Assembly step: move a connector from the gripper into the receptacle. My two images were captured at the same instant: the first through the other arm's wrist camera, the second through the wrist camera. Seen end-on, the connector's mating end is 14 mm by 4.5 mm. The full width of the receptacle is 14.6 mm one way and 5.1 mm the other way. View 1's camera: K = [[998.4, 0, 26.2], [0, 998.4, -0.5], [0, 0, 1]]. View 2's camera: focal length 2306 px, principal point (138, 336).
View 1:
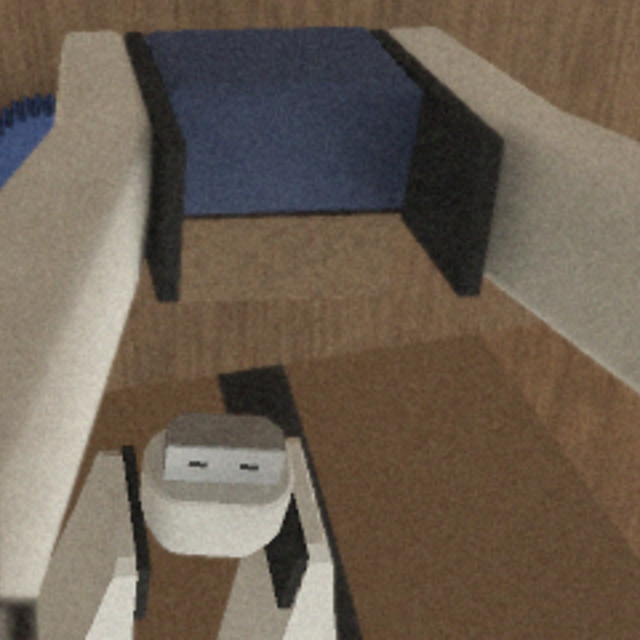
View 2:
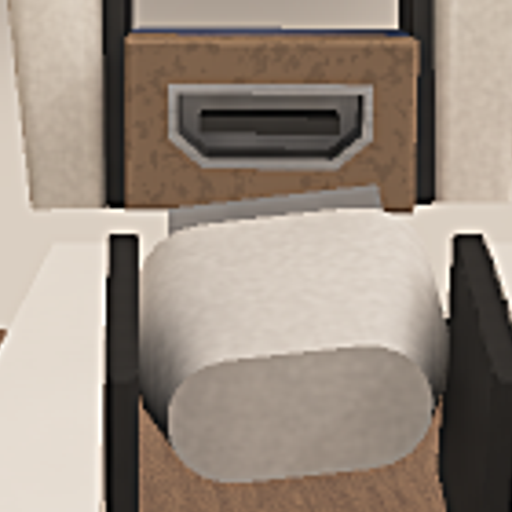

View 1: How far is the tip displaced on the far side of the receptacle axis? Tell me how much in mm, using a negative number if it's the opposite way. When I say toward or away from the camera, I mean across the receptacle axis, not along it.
4.1
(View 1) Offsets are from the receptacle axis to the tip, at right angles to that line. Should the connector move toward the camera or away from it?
toward
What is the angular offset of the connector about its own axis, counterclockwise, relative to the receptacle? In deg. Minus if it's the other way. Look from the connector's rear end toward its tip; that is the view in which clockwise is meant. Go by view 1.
7
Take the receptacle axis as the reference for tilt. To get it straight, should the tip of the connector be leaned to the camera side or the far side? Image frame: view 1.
Lean it 17° to the far side.
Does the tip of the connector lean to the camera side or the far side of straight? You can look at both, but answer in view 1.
It leans to the camera side, by 17°.
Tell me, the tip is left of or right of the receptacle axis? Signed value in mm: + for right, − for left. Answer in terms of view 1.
-1.2
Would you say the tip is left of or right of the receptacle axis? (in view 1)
Left
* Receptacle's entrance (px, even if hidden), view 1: (254, 258)
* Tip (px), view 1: (225, 430)
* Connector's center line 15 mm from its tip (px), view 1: (214, 486)
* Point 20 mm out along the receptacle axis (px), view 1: (239, 403)
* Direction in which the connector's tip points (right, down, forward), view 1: [-0.03, -0.76, -0.64]
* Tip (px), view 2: (275, 225)
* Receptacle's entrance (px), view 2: (270, 126)
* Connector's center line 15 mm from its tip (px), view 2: (288, 326)
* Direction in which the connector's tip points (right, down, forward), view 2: [0.00, -0.46, 0.89]
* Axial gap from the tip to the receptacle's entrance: 28.5 mm
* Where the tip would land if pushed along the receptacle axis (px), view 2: (270, 180)
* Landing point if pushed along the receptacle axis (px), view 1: (245, 234)
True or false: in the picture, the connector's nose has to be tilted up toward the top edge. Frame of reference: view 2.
False
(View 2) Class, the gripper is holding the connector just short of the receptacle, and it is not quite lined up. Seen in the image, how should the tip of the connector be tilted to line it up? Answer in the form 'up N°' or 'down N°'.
down 17°
